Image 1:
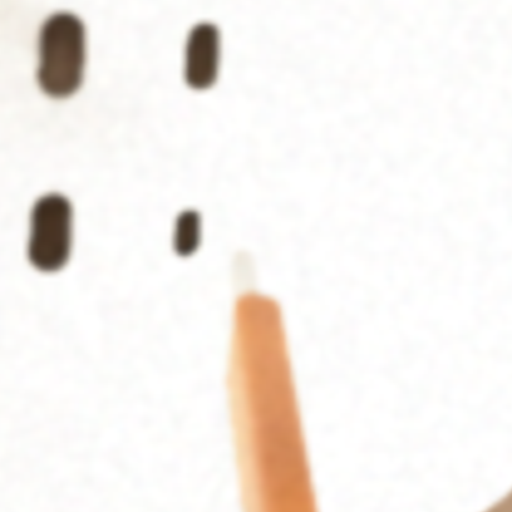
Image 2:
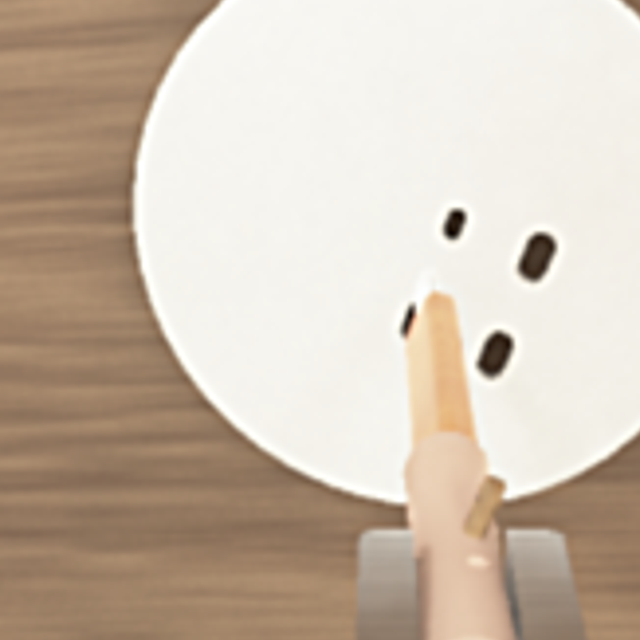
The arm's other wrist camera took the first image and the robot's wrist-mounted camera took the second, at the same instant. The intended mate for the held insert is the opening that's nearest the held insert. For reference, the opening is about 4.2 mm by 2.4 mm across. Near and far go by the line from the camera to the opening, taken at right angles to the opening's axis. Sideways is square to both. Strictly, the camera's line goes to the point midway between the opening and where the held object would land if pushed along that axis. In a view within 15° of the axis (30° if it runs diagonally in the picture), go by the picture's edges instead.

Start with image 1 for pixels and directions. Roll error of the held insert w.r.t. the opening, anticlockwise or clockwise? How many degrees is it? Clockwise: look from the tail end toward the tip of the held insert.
0°
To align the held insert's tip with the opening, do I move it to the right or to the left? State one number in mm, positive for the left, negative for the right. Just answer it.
0.3
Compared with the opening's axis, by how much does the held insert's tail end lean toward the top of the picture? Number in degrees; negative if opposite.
-2
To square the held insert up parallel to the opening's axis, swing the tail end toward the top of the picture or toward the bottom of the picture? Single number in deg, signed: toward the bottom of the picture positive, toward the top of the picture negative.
-2
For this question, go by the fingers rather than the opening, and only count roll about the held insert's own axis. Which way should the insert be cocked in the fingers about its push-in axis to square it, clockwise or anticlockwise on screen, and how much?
anticlockwise, 20°
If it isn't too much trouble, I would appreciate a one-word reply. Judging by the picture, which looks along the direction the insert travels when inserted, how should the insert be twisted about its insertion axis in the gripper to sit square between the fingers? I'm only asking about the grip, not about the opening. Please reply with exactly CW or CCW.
CCW
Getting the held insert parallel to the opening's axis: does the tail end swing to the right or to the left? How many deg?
Right, 11°
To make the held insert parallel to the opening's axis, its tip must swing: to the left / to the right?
Left
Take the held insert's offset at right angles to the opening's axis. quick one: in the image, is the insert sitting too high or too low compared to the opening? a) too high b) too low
a
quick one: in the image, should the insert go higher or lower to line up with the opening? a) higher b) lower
b
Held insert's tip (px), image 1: (241, 268)
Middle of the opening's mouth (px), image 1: (187, 233)
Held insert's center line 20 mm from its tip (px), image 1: (258, 382)
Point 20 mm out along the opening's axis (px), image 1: (251, 326)
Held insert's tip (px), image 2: (426, 283)
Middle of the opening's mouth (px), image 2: (454, 224)
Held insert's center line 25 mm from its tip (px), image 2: (434, 363)
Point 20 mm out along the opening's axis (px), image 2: (429, 272)
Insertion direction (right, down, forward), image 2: [0.19, -0.38, 0.90]
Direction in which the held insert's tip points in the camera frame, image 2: [0.00, -0.41, 0.91]
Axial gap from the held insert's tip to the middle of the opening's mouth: 15.9 mm
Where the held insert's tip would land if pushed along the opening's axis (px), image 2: (445, 244)
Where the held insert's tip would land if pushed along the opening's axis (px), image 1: (191, 197)
